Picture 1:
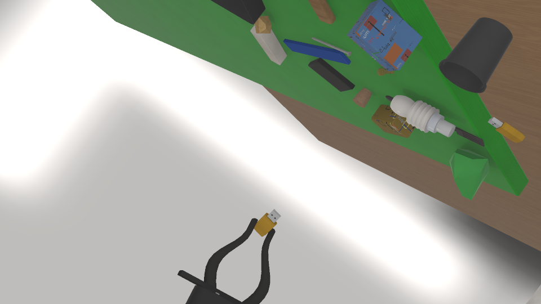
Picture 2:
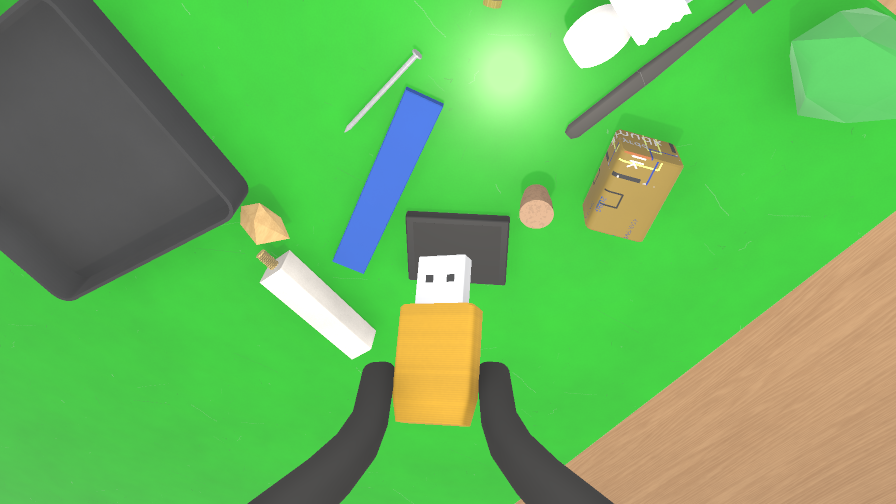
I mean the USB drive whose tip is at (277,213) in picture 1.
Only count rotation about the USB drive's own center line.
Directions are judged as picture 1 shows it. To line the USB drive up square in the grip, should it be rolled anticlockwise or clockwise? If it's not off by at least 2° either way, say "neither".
anticlockwise
